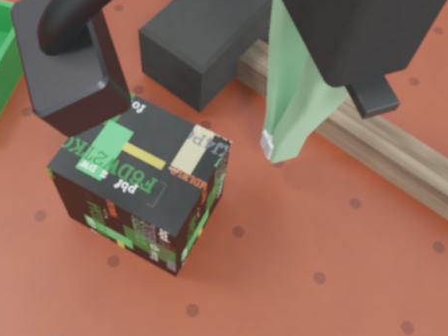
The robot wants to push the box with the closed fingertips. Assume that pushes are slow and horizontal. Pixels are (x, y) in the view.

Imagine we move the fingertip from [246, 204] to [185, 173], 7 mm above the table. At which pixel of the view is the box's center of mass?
[143, 182]

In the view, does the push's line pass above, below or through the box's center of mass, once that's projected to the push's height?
Above it

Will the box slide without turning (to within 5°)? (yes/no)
no
